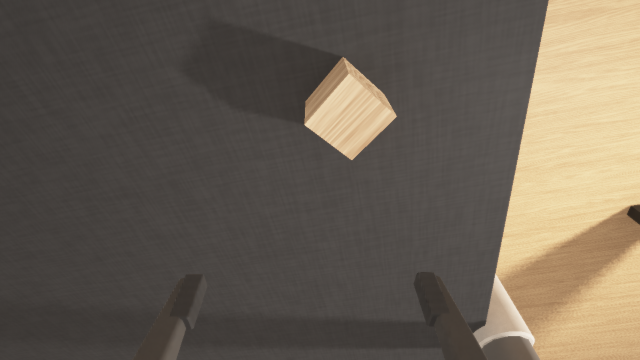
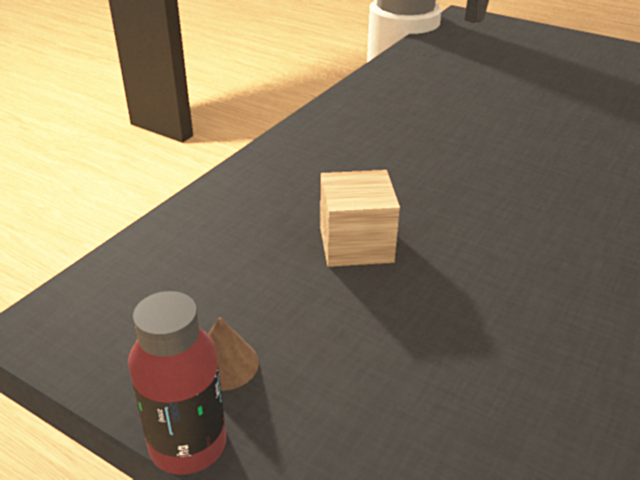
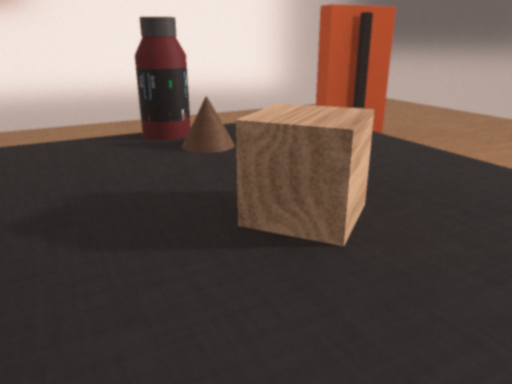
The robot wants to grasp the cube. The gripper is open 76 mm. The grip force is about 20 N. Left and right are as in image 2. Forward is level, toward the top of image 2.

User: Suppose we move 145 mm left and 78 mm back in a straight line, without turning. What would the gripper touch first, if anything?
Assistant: Nothing
